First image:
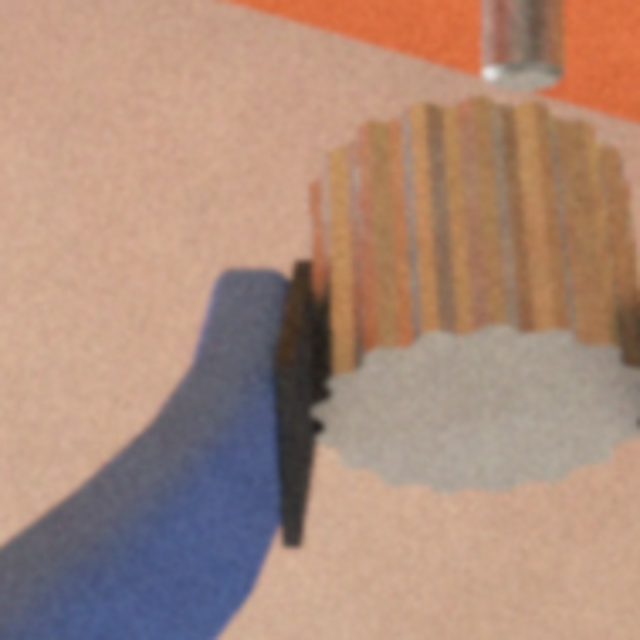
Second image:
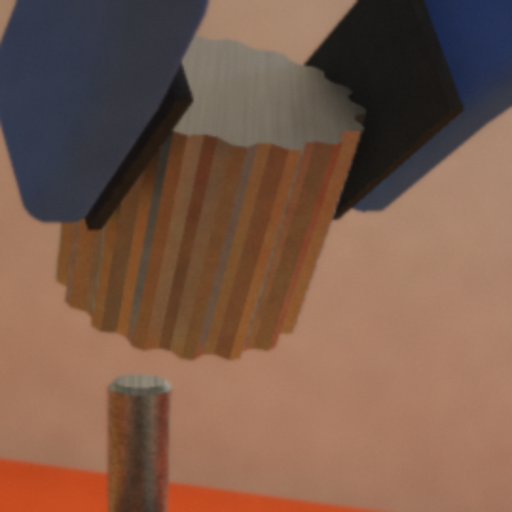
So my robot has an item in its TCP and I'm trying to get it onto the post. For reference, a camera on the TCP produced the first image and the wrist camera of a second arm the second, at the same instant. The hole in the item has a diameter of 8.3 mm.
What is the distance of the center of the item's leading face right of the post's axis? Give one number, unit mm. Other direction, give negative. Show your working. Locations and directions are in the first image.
Leading end at (468, 195), post at (523, 81)
Gap along the axis ≈ 11.1 mm
Pushed straight on, it lands at (467, 82)
Its miss has a component of 56.9 px left
Scale that way ≈ 10.46 px/mm
Offset = 56.9 / 10.46 = 5.4 mm
=> -5.4
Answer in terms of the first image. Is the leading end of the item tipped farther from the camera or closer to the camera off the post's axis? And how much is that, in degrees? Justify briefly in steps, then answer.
If it were straight, the item would be seen about 77° from end-on
It's seen about 54° from end-on
Its rear end leans 77 - 54 = 23° closer to the camera, so its leading end points farther from the camera
=> 23° farther
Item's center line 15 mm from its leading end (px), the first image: (477, 329)
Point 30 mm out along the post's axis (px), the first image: (528, 392)
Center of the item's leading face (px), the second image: (178, 286)
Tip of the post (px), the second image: (139, 380)
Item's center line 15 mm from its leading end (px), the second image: (204, 168)
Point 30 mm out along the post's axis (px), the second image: (144, 118)
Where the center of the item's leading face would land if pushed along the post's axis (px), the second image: (175, 375)
